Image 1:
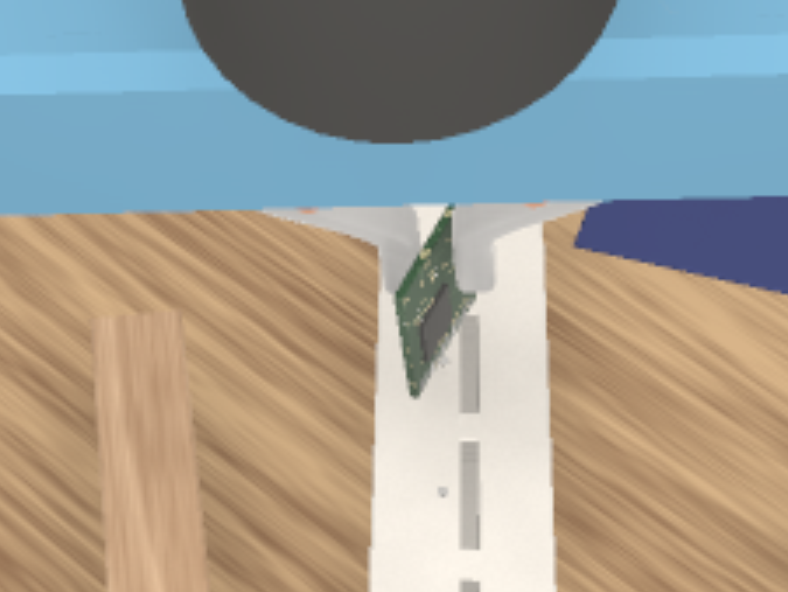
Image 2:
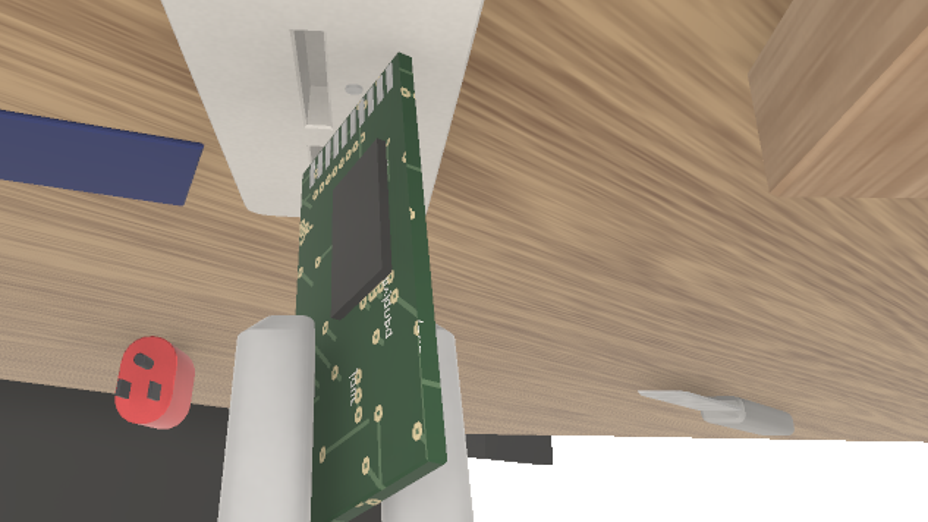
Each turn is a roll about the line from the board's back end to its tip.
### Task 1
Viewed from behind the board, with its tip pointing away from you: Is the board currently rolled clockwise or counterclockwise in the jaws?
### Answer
clockwise
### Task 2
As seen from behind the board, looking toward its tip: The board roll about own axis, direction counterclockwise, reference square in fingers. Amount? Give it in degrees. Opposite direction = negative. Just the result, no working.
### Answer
-28.1
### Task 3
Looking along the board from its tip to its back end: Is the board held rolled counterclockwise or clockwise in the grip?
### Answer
counterclockwise
